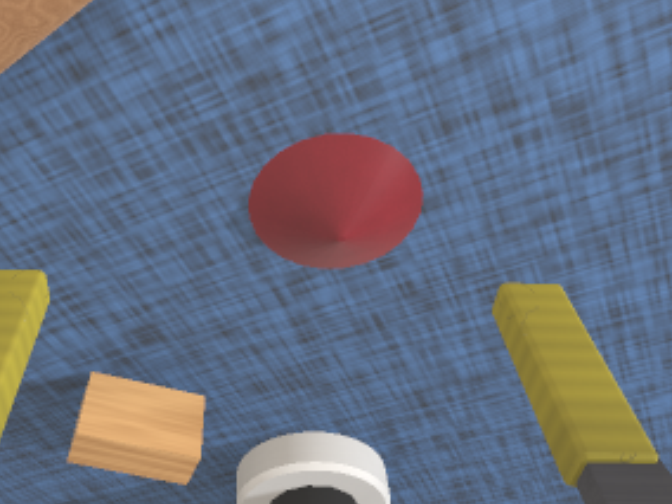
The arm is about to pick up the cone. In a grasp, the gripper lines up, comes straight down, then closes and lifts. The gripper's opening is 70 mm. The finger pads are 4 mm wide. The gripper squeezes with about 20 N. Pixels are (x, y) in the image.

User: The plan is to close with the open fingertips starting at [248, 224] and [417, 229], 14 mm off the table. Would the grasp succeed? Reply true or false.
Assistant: false
